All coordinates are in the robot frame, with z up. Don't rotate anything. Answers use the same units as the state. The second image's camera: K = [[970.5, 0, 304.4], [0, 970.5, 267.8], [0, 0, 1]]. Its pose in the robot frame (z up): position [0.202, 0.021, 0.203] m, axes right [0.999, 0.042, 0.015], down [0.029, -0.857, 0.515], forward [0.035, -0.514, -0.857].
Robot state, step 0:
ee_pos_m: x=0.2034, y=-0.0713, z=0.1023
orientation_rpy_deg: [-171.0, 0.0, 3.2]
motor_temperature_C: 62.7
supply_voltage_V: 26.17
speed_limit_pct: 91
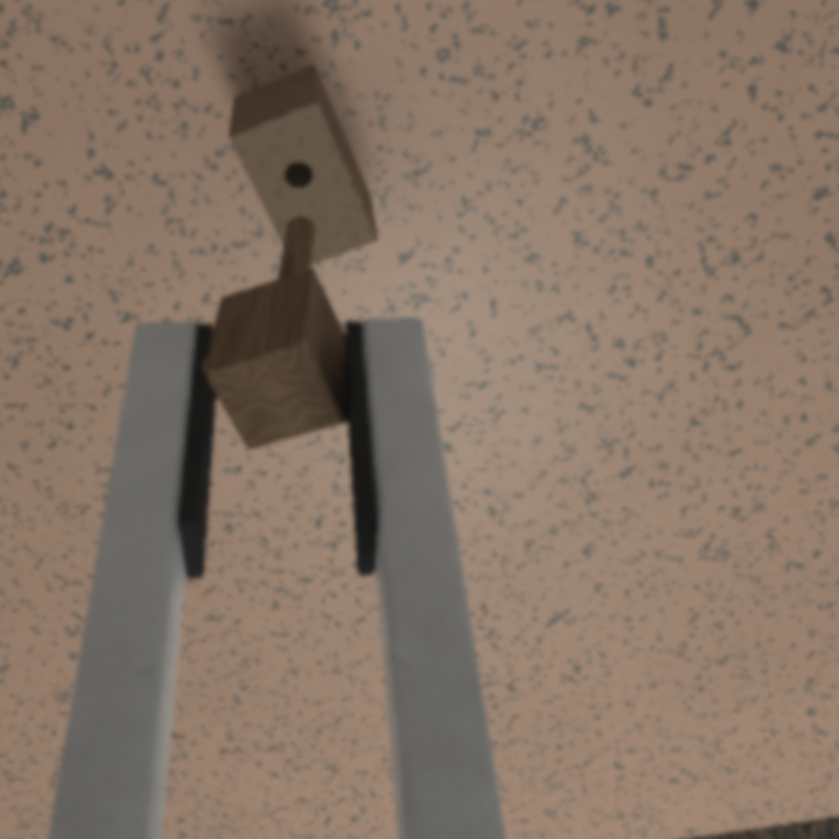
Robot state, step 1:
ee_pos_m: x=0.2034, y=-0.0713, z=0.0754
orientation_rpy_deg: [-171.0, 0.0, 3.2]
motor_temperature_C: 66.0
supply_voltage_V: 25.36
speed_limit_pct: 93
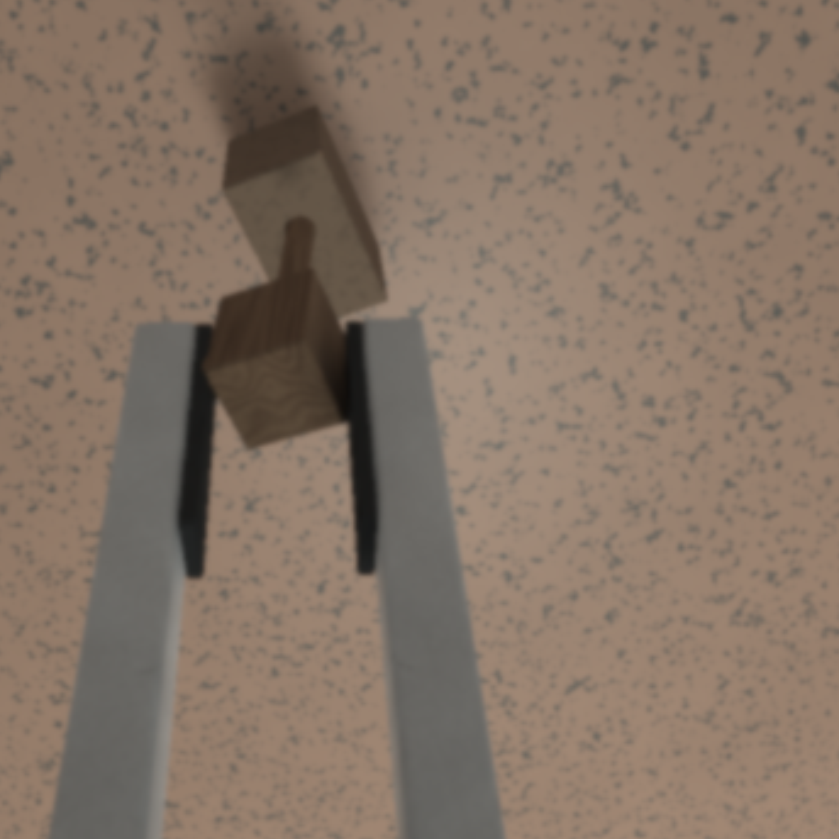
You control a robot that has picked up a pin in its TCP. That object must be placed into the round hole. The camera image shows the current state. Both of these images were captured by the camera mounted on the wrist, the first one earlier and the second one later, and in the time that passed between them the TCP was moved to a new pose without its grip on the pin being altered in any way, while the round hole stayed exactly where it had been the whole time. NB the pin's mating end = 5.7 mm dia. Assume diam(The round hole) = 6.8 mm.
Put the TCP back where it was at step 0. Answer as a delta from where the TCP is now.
x=0.0000, y=0.0000, z=0.0269
